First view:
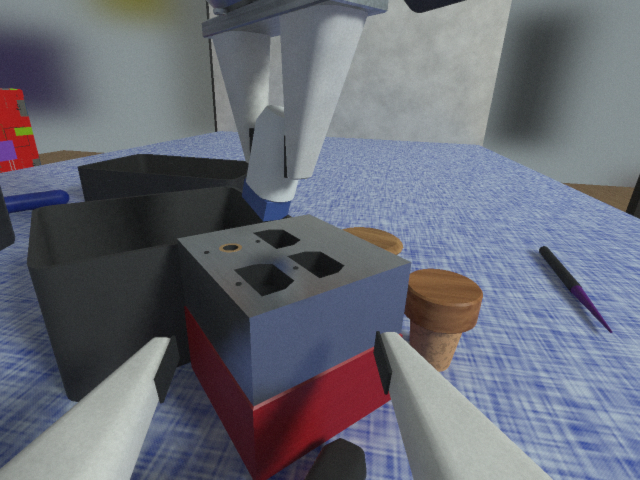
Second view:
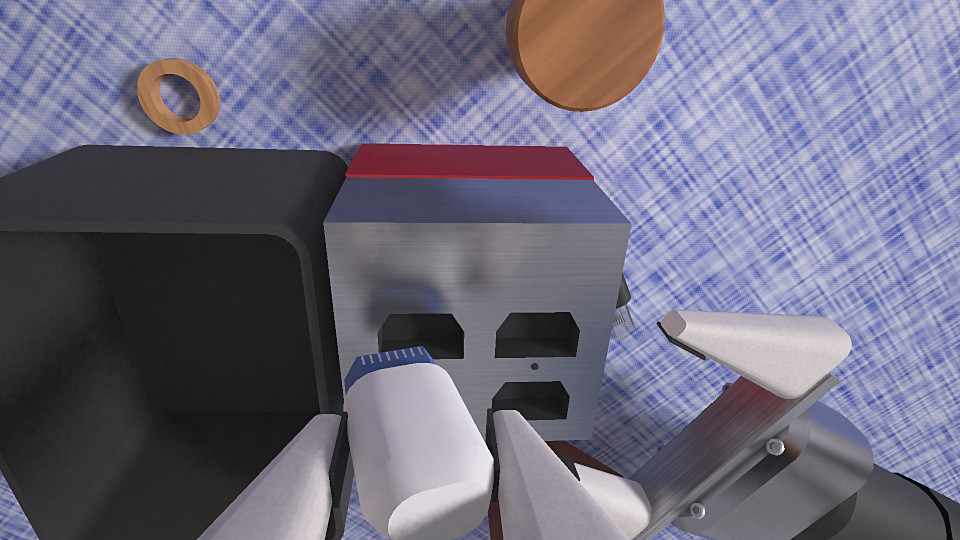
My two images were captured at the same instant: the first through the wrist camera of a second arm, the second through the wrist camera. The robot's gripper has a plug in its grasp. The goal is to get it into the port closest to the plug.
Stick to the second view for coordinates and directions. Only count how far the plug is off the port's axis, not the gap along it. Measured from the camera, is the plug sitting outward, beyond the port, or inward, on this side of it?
Outward
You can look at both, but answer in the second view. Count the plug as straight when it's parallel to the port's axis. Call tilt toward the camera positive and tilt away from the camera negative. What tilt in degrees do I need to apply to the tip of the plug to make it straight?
+6°
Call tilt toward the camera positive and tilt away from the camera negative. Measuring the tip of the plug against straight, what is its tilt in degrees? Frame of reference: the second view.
-6°
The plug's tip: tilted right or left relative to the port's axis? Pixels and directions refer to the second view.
left
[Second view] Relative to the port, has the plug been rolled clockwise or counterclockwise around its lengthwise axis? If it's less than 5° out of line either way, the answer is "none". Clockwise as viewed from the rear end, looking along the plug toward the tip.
none
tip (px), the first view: [266, 207]
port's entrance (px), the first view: [278, 237]
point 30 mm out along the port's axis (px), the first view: [277, 168]
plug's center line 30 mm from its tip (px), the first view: [279, 140]
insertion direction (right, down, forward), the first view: [-0.04, 0.93, 0.37]
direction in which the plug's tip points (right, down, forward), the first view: [-0.26, 0.82, 0.51]
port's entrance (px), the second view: [421, 337]
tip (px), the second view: [391, 375]
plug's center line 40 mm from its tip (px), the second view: [439, 512]
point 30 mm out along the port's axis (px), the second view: [417, 425]
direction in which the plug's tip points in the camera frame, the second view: [-0.34, -0.38, 0.86]
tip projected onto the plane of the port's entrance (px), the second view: [395, 344]
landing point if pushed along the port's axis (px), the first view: [266, 233]
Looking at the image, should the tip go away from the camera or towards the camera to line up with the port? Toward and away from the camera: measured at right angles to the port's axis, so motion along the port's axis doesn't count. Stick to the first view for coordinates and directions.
towards
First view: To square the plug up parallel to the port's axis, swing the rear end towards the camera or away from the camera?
away
